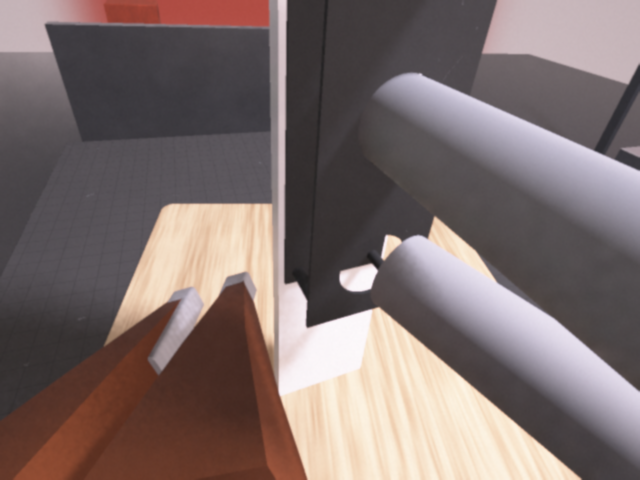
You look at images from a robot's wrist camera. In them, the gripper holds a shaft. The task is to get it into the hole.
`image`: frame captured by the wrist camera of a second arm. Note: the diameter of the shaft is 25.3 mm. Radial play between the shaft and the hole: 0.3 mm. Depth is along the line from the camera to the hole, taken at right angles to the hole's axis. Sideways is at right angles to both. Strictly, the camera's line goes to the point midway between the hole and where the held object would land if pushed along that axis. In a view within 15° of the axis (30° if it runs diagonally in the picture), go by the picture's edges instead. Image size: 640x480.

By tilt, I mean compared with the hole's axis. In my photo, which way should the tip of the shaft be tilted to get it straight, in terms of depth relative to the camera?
Away from the camera
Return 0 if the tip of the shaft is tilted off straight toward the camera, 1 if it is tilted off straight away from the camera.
0
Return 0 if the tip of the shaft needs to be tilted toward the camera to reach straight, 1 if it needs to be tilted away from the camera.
1
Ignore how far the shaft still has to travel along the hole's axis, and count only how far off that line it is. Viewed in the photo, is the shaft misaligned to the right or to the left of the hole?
Right
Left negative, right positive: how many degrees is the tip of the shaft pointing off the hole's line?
-12°
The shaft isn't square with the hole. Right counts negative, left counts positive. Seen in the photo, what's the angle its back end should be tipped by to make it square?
12°
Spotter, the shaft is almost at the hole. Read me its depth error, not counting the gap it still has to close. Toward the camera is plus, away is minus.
+8 mm
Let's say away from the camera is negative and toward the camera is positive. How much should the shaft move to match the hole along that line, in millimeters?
-8 mm
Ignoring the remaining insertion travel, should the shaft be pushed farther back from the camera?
Yes.
